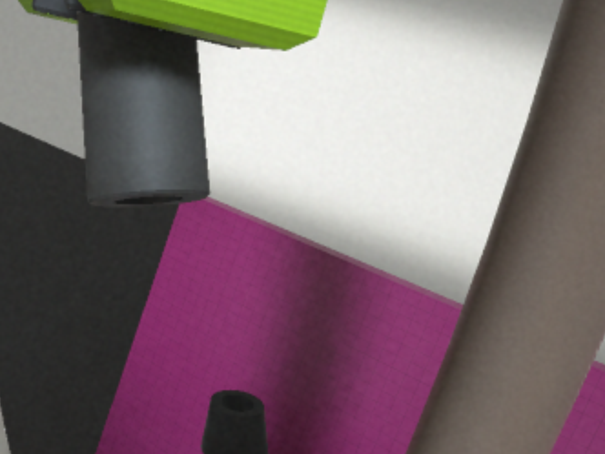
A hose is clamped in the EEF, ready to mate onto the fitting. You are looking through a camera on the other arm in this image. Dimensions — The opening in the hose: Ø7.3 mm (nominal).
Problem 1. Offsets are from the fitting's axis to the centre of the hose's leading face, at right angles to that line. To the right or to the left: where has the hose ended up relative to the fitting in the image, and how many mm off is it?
To the left, 10.0 mm
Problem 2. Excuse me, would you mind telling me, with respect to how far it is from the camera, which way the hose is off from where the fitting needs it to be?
Too far from the camera
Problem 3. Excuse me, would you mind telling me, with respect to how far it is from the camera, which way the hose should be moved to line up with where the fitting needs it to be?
Nearer the camera
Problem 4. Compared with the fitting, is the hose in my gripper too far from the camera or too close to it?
It's too far from the camera.
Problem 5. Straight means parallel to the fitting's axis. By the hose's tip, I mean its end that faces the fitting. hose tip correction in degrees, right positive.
-7
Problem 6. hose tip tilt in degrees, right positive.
7
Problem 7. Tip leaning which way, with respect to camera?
Toward the camera.
